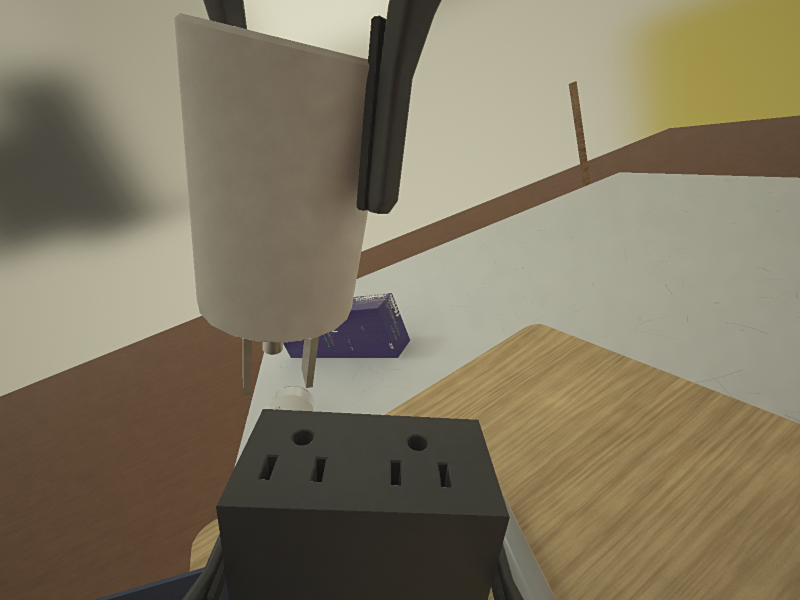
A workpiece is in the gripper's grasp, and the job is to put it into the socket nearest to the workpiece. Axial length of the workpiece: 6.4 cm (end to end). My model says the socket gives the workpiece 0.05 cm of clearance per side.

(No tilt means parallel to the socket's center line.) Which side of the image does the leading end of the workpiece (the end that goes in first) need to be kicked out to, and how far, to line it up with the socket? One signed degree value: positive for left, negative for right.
-4°
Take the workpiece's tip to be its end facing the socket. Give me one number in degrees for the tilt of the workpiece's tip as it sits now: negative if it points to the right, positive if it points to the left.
+4°
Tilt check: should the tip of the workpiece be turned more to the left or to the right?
right
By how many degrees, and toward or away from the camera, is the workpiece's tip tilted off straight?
11 degrees, away from the camera.
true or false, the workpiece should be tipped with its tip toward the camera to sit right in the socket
true
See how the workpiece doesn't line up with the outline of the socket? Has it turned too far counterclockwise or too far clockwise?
counterclockwise
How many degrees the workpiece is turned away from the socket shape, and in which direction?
21° counterclockwise
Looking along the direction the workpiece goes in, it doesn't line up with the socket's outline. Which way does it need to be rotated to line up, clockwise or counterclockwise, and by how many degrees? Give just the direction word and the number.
clockwise 21
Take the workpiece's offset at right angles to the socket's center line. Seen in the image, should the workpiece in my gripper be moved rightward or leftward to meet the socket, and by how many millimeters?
Rightward, 4.7 mm
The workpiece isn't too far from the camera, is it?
No, it isn't.
